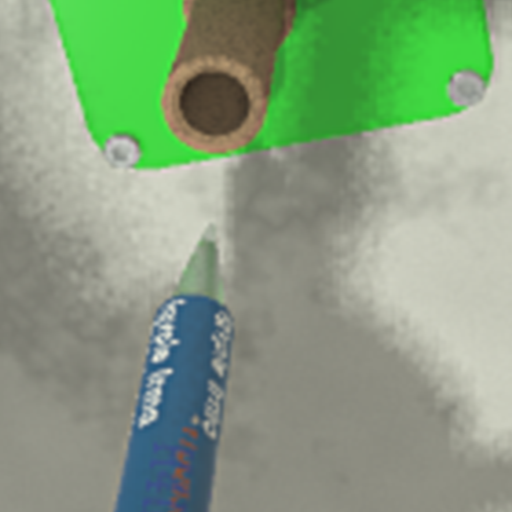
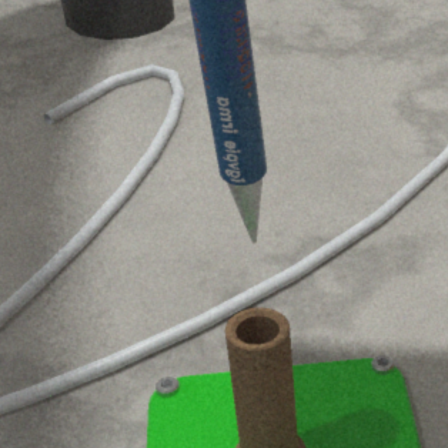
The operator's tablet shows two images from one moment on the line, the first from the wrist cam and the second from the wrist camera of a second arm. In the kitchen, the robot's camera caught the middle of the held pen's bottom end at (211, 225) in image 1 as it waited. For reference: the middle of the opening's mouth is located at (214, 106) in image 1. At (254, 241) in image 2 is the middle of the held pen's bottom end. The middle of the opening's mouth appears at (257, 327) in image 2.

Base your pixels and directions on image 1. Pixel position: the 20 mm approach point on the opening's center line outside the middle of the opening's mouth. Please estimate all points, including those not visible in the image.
(198, 165)

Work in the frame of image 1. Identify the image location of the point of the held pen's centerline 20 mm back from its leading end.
(193, 330)

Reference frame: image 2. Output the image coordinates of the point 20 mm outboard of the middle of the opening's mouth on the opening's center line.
(250, 256)

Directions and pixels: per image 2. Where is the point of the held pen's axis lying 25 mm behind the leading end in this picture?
(239, 145)

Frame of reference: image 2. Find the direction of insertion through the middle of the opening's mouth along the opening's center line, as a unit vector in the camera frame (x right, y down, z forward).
[-0.02, 0.76, 0.66]

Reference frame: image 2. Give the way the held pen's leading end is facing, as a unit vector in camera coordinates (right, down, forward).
[0.00, 0.65, 0.76]

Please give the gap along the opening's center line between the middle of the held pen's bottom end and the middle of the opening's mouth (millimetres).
27

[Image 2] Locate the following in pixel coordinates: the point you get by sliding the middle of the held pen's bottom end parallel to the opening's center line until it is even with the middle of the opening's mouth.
(263, 341)

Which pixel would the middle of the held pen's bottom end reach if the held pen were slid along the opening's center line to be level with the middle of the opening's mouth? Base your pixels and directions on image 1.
(230, 137)

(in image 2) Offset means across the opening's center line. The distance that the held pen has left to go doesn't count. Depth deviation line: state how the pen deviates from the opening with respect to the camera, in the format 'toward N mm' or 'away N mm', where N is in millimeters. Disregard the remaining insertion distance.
toward 5 mm

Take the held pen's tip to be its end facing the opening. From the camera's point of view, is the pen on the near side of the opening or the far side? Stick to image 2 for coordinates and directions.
The near side.

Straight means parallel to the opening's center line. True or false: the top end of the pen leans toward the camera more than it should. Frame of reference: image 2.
True

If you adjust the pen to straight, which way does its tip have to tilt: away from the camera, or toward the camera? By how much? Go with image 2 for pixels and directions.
Toward the camera, 9 degrees

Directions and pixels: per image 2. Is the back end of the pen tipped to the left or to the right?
left

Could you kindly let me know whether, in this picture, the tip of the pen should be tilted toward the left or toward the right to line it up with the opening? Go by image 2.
The tip should be tilted toward the left.

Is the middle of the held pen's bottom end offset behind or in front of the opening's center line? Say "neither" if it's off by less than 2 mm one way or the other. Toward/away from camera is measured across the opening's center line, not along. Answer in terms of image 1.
behind

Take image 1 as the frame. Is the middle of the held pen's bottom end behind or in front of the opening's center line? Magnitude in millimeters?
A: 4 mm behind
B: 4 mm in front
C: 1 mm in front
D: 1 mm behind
A

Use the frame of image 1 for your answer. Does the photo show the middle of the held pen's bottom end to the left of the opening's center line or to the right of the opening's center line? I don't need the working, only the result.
right

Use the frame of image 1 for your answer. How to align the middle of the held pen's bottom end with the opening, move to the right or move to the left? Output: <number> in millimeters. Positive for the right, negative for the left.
-3
